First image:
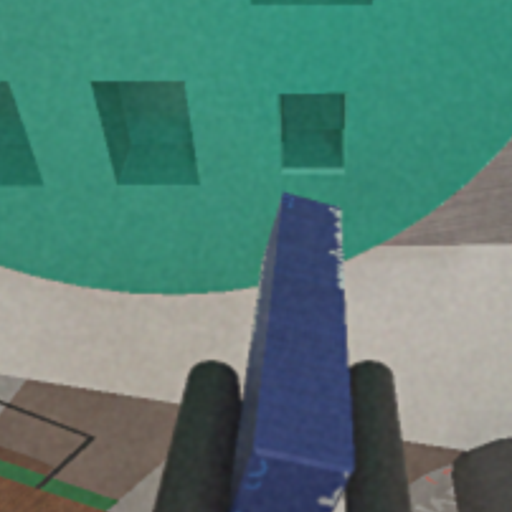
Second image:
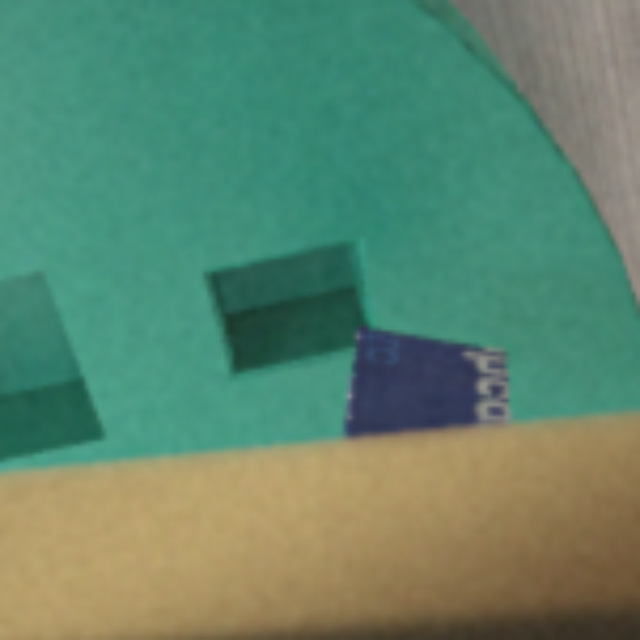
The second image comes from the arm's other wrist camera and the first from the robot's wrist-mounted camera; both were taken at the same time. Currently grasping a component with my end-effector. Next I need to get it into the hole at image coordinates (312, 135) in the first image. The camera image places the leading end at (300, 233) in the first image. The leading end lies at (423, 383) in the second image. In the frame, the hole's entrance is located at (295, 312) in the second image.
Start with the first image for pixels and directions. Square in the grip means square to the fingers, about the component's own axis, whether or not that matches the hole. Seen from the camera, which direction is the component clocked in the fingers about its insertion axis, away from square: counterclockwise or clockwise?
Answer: clockwise
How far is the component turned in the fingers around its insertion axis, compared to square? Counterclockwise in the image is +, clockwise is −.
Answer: -17°
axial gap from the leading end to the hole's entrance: 18 mm
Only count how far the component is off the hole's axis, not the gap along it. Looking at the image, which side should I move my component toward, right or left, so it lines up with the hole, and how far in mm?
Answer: Right, 3 mm
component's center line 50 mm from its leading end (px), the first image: (291, 385)
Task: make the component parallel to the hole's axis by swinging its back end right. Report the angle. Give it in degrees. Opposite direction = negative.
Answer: +1
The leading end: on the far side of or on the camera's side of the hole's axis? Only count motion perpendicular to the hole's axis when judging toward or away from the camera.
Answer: far side
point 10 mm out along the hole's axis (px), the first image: (313, 160)
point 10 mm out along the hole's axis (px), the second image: (303, 350)
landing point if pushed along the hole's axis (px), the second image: (397, 311)
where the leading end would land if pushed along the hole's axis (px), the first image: (301, 183)
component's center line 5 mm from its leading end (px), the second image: (422, 406)
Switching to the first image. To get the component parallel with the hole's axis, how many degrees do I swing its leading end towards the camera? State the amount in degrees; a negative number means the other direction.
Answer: +12
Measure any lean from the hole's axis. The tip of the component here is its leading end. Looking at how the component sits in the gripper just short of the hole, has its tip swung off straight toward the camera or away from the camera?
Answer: Its tip has swung 12° away from the camera.
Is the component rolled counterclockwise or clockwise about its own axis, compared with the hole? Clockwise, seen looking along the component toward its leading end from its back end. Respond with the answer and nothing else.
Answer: clockwise
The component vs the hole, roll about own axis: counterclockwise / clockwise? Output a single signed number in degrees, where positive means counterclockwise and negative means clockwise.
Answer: -17
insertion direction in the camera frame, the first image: [-0.01, -0.70, 0.72]
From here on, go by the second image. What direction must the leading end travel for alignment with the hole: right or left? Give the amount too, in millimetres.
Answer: left, 13 mm
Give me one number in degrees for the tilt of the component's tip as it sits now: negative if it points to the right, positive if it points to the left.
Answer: -12°
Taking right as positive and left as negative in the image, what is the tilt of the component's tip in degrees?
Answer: 12°
